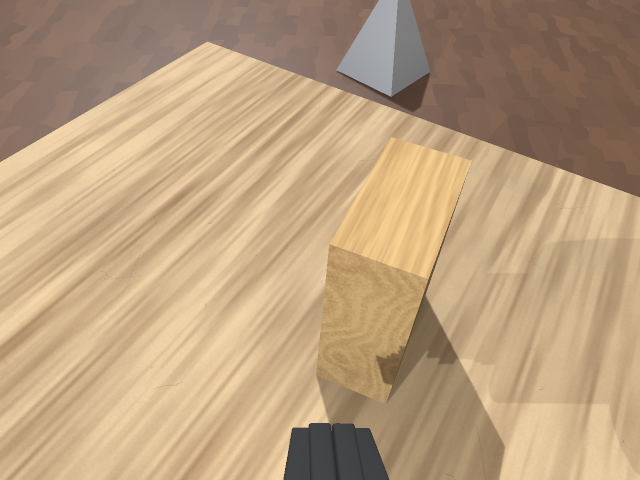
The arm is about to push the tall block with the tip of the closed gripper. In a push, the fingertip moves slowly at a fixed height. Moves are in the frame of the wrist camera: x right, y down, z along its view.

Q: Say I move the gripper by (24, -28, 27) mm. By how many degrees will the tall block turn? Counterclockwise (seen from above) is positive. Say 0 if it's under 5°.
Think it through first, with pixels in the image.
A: The push goes from (330, 450) to (406, 321).
In the image, it goes mostly up.
The center of mass is at (388, 275). Projected to the push's height, it's at (392, 260).
The push's line passes right of the center of mass.
Pushing up, right of the center of mass, turns it counterclockwise.
Answer: 12

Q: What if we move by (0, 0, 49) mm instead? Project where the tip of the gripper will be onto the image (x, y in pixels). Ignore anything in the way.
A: (327, 391)

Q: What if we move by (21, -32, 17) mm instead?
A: (403, 310)

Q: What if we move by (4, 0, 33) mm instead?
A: (340, 406)
